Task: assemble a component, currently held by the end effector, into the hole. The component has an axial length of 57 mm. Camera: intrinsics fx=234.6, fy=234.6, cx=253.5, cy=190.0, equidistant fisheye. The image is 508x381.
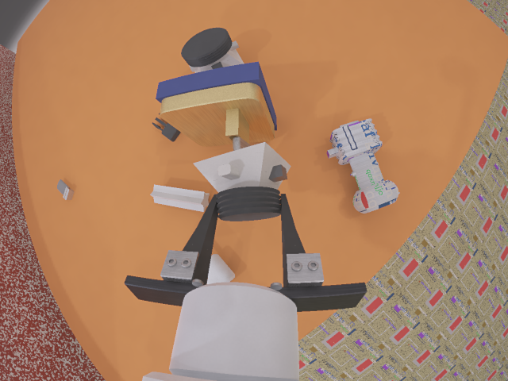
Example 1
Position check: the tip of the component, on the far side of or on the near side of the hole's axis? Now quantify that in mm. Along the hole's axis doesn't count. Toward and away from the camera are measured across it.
Hard to tell from this view: somewhere between 5.0 mm to the near side and 5.0 mm to the far side. I'd look again from closer, or from another side.
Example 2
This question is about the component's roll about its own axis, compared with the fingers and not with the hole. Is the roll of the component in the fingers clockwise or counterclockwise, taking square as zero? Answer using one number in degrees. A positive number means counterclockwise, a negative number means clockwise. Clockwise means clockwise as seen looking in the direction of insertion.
21
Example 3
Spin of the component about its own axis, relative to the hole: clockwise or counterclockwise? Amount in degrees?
Counterclockwise, 12°
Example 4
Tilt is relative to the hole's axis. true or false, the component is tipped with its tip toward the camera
false
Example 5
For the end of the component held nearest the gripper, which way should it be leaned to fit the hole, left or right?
left
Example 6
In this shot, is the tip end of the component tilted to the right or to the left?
It's tilted to the left.
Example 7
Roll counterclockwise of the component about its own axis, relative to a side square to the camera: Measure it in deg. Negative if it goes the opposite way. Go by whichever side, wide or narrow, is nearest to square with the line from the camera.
24
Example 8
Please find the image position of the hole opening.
(238, 142)
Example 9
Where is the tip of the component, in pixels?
(243, 143)
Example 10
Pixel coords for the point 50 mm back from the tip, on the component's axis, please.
(250, 207)
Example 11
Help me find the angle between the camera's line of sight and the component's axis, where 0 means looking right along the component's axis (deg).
66°
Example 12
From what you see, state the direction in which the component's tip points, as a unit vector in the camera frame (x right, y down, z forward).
[-0.11, -0.97, 0.22]
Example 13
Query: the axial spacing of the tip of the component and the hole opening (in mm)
1.4 mm
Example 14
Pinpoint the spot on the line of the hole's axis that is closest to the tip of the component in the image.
(238, 144)
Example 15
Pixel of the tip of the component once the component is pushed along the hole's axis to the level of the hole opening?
(243, 142)
